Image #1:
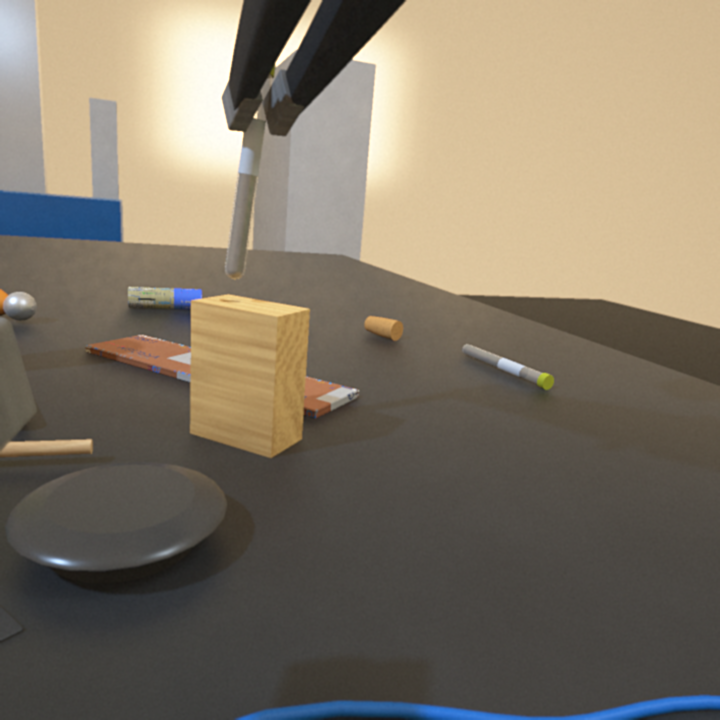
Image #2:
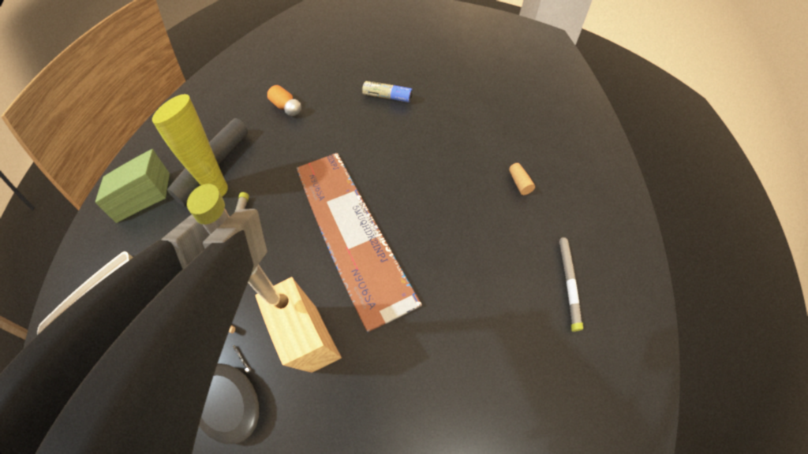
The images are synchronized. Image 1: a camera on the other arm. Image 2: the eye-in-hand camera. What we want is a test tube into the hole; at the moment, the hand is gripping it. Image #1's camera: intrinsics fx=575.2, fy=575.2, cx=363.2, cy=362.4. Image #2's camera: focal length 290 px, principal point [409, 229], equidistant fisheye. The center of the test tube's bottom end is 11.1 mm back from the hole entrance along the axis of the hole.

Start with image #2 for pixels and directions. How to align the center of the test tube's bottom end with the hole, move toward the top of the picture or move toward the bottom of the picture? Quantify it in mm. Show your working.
Tip at [273, 299], hole at [281, 300]
Gap along the axis ≈ 11.1 mm
Pushed straight in, it lands at [280, 305]
Its miss has a component of 4.7 px toward the bottom of the picture
Scale that way ≈ 1.52 px/mm
Offset = 4.7 / 1.52 = 3.1 mm
So: Up, 3.1 mm
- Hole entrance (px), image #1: [231, 300]
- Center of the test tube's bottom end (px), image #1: [233, 278]
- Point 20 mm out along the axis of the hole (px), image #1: [232, 259]
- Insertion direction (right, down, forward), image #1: [-0.09, 0.96, 0.26]
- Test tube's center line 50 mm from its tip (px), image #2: [247, 265]
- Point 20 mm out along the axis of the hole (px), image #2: [269, 290]
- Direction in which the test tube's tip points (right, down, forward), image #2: [-0.18, 0.51, 0.84]
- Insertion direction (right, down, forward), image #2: [-0.06, 0.52, 0.85]
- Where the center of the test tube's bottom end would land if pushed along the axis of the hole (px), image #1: [233, 301]
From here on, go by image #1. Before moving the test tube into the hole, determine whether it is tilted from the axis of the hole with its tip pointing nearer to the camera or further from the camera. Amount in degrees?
Nearer, 3 degrees
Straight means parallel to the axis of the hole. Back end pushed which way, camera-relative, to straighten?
Toward the camera.
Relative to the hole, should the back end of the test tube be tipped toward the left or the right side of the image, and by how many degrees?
Toward the left side, 6 degrees
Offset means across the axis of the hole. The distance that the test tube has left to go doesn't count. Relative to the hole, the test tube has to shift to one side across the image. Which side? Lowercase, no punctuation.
left
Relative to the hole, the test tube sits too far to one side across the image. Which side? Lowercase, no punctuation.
right
